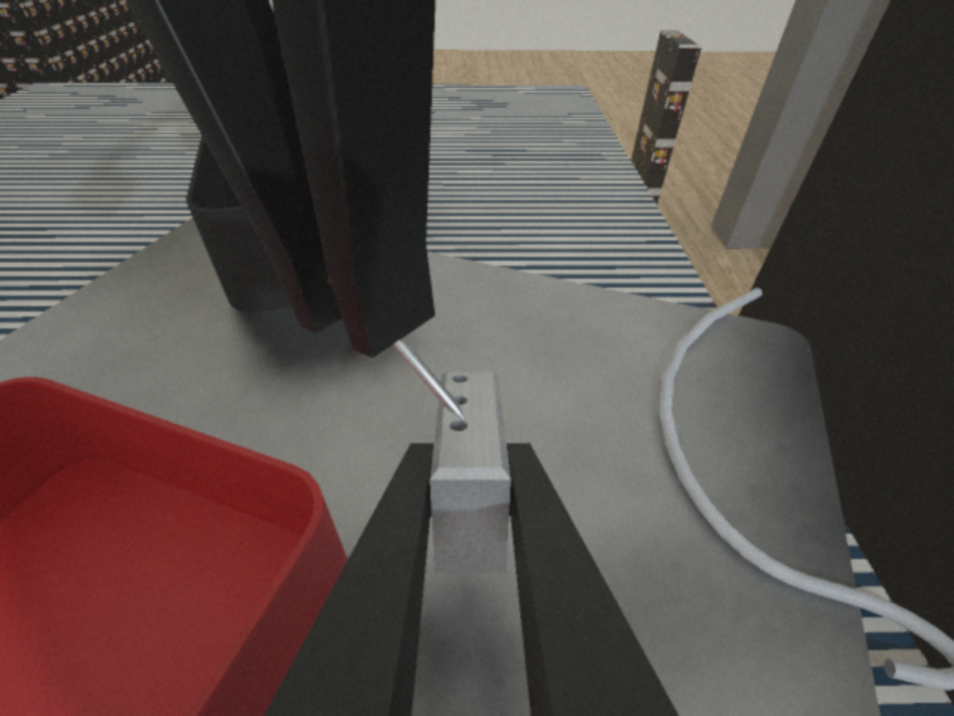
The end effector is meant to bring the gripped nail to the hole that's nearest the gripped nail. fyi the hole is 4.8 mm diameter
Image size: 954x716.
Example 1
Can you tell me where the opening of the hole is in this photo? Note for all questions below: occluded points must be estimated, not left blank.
[458, 425]
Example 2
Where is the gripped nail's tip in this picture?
[465, 420]
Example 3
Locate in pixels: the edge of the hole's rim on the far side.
[458, 420]
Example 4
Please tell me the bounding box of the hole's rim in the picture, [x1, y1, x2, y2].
[449, 420, 468, 431]
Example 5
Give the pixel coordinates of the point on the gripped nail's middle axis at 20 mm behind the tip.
[413, 360]
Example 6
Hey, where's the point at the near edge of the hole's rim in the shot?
[458, 431]
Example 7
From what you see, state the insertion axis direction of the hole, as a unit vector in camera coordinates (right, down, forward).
[0.00, 0.90, 0.44]
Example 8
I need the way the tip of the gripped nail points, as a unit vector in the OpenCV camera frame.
[0.65, 0.76, 0.01]
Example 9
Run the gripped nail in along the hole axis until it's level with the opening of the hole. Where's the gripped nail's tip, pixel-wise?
[465, 426]
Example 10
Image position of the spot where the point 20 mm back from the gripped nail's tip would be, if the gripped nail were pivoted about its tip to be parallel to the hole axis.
[464, 348]
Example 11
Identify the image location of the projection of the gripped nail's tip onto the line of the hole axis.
[458, 420]
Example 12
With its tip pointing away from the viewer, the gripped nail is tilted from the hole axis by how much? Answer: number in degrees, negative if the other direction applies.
-27
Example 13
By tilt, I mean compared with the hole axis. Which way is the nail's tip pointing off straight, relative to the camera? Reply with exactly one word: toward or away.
toward
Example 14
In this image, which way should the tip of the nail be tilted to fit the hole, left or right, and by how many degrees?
Left, 40 degrees
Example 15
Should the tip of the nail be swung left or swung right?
It should be swung left.
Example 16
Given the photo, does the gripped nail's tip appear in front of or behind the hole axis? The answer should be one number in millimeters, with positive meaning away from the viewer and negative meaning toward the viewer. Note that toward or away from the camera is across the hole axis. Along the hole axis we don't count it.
-0.3
